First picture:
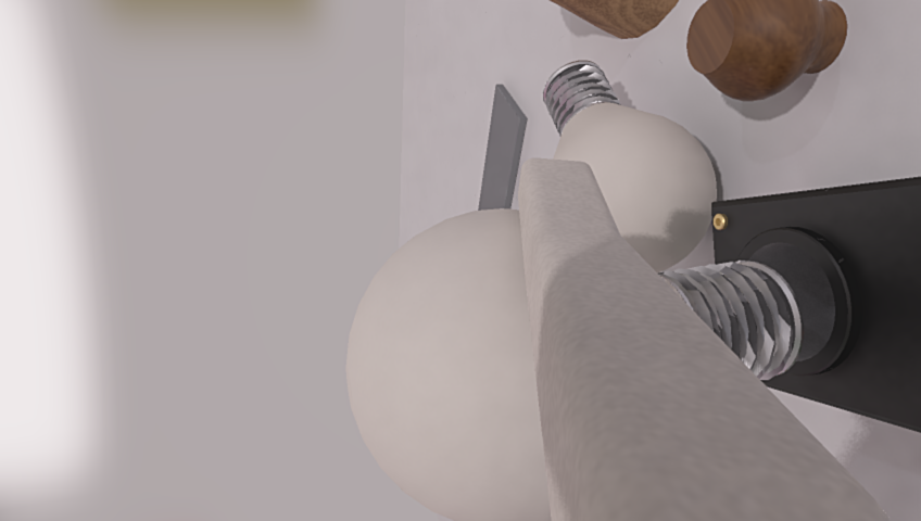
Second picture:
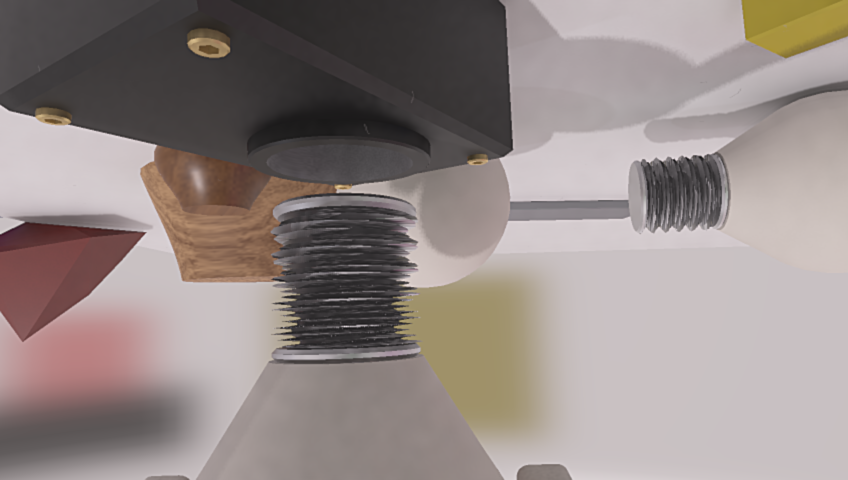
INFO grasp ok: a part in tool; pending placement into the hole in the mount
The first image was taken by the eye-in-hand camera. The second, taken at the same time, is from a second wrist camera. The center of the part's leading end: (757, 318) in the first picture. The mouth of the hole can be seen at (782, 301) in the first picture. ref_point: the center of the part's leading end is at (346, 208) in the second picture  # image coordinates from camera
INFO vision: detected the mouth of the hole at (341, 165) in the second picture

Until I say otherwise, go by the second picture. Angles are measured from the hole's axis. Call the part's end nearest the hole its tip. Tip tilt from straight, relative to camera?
2° away from the camera.

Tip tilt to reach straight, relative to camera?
2° toward the camera.

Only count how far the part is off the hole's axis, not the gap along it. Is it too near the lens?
Yes

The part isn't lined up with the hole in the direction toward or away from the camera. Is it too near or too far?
Too near

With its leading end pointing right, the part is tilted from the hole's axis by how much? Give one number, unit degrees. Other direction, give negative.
0

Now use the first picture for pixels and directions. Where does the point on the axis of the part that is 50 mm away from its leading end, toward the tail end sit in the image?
(547, 353)

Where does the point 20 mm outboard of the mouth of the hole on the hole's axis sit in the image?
(706, 311)

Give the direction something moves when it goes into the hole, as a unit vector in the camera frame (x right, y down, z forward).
[0.96, -0.09, 0.25]

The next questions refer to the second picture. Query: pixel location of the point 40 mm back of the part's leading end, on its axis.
(348, 443)

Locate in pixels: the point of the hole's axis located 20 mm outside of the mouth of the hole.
(343, 273)

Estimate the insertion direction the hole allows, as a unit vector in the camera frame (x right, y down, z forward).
[-0.03, -0.99, 0.11]

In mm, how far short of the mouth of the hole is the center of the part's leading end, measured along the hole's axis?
8.6 mm

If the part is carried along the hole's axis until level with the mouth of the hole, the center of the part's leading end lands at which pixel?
(345, 161)

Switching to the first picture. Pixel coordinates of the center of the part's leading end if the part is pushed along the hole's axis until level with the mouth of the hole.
(789, 313)

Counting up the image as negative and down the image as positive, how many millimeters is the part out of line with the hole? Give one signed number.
+2.8 mm

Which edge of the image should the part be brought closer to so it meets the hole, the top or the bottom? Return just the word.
top
